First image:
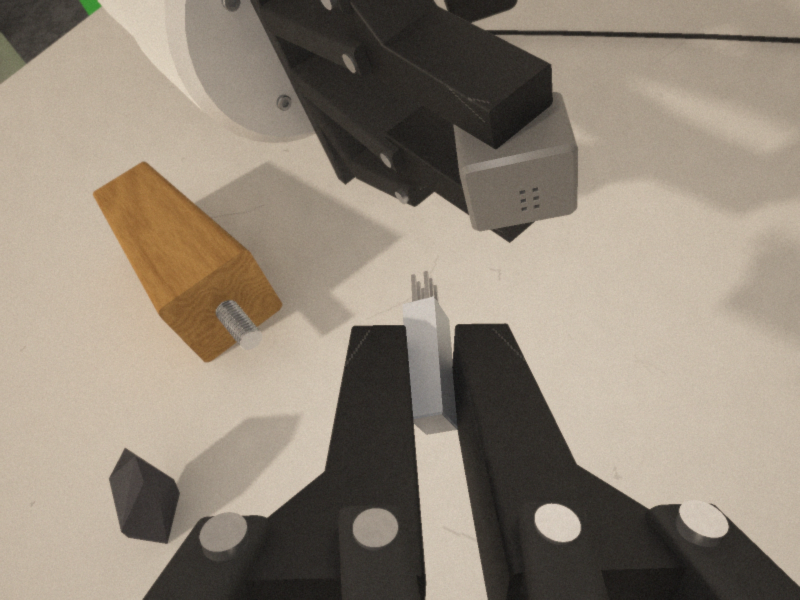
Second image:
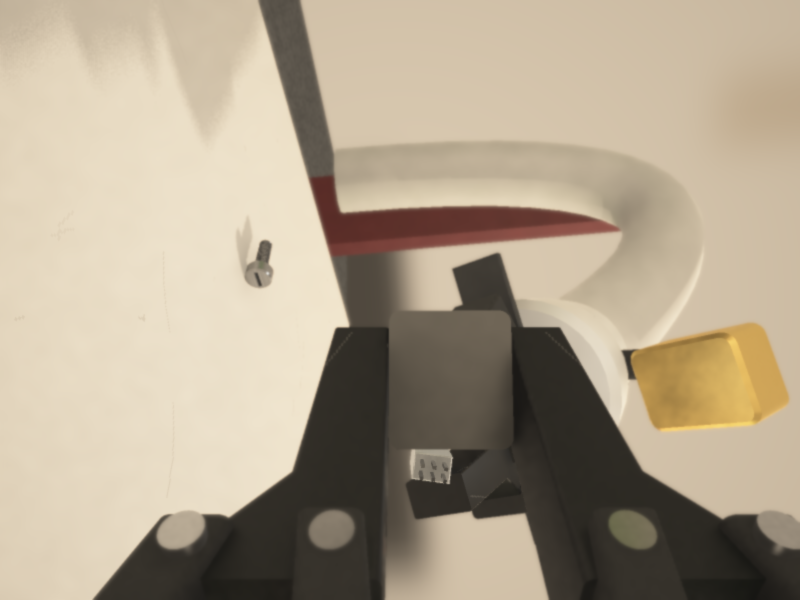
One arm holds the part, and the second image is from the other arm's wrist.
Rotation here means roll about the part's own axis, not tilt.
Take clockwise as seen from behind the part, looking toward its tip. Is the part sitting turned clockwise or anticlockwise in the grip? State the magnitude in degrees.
24° anticlockwise
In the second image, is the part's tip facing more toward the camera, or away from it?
toward
